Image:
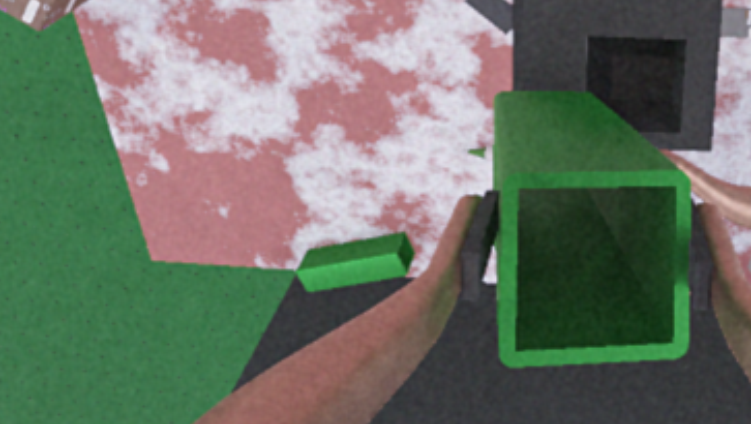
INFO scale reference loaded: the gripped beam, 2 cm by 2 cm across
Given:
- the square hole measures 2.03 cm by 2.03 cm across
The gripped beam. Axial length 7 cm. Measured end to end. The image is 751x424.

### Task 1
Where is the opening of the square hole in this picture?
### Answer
[634, 85]
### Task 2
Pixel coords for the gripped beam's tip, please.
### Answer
[543, 141]
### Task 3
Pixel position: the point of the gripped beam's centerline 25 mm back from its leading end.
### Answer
[555, 169]
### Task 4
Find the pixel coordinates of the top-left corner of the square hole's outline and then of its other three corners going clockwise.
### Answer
[586, 36], [686, 39], [680, 133], [583, 129]
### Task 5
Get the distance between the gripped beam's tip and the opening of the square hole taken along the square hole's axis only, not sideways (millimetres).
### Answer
7.1
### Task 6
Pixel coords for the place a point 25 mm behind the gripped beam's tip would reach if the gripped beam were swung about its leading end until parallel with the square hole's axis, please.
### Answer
[531, 200]
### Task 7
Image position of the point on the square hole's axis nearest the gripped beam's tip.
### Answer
[636, 96]
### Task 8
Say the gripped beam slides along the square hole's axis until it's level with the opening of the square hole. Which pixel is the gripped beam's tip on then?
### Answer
[546, 128]
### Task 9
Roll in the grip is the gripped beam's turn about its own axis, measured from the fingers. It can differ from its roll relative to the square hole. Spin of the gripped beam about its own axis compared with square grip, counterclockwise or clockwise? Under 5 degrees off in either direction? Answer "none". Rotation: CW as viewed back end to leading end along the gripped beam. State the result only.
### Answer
none
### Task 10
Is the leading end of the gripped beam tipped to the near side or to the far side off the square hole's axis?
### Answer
Far side
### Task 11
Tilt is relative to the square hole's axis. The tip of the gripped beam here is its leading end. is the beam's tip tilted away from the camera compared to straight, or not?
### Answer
yes
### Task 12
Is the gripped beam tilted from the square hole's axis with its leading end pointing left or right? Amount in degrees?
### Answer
9 degrees left
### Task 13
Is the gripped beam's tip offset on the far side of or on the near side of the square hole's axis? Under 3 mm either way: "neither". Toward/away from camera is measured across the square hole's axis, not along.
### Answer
Far side
